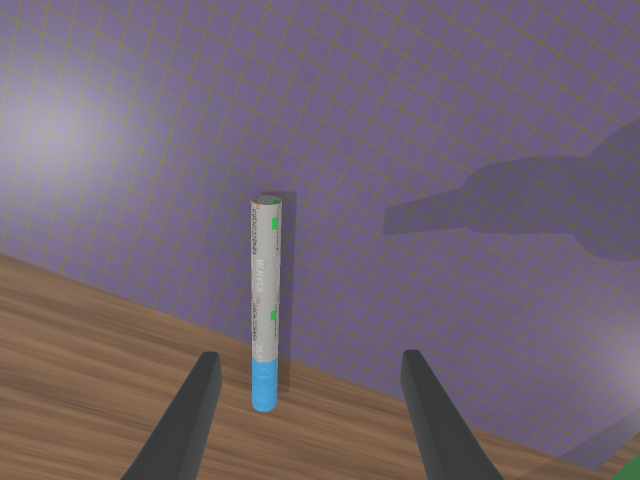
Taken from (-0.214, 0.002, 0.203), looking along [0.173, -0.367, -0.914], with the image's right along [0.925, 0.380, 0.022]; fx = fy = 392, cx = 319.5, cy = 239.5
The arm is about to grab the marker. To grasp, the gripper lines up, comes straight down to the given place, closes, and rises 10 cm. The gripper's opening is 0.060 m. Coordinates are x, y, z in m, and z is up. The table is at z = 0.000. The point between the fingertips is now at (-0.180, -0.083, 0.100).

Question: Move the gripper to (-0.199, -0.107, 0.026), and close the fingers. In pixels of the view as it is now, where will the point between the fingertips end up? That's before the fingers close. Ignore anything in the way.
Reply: (259, 289)

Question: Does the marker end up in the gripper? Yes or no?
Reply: No

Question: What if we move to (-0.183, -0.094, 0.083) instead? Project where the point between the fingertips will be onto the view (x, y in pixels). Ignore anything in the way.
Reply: (291, 353)

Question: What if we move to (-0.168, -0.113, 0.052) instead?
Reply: (310, 348)

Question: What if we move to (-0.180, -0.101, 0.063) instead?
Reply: (296, 336)

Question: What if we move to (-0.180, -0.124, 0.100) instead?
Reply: (269, 448)

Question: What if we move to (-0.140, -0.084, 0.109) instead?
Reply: (421, 419)

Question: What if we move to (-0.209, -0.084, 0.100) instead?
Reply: (224, 344)

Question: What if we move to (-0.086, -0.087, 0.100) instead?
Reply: (538, 444)
